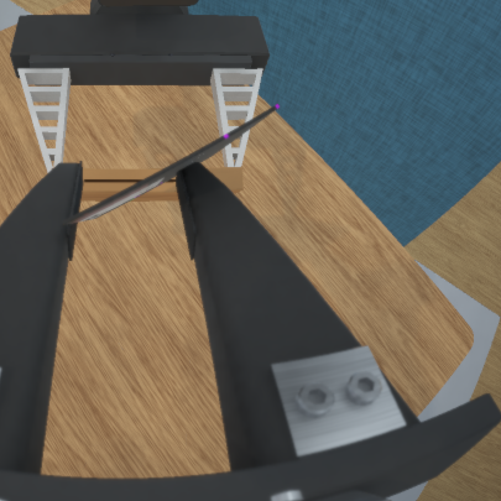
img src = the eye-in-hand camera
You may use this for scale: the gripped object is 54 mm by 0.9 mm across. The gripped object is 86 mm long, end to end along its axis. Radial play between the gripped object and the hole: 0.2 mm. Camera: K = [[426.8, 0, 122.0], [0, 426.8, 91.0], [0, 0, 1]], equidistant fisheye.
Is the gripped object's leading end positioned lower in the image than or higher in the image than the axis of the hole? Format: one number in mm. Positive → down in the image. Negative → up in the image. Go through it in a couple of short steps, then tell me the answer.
Leading end at (154, 187), hole at (146, 180)
Gap along the axis ≈ 9.4 mm
Pushed straight in, it lands at (152, 189)
Its miss has a component of 8.8 px down in the image
Scale that way ≈ 2.29 px/mm
Offset = 8.8 / 2.29 = 3.8 mm
Answer: 3.8
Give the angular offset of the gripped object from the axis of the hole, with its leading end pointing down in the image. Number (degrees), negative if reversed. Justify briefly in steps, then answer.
Leading end at (154, 187)
50 mm back along its center line: (163, 177)
If it were straight, that would be at (166, 167)
The difference has a component of 9.6 px down in the image
At about 3.34 px/mm, that's 9.6 / 3.34 = 2.9 mm
Its rear end leans asin(2.9 / 50) = 3° that way, so its leading end points up in the image
Answer: -3
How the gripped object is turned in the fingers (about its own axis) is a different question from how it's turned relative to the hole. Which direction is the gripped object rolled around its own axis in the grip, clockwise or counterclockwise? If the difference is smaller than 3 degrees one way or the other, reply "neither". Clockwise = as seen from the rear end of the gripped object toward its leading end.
Counterclockwise
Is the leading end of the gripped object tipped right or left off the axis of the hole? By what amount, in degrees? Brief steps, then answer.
Leading end at (154, 187)
50 mm back along its center line: (163, 177)
If it were straight, that would be at (166, 167)
The difference has a component of 3.0 px left
At about 3.38 px/mm, that's 3.0 / 3.38 = 0.9 mm
Its rear end leans asin(0.9 / 50) = 1° that way, so its leading end points right
Answer: Right, 1 degree
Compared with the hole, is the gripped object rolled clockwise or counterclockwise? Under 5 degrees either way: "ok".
Counterclockwise
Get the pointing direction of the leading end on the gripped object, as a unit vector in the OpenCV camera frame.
[0.02, 0.28, 0.96]
